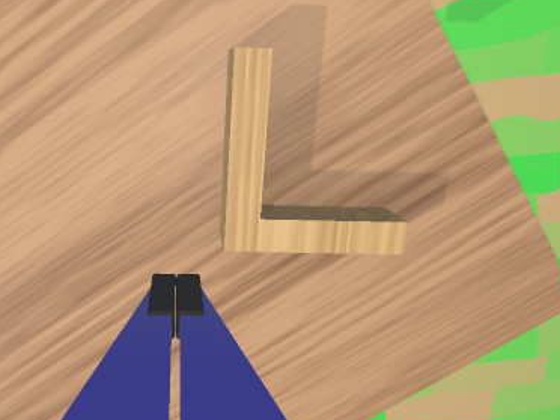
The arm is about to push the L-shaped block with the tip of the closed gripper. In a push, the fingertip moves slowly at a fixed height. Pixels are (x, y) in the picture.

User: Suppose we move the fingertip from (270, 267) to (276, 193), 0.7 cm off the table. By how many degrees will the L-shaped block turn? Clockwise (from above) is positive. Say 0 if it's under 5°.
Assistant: 0
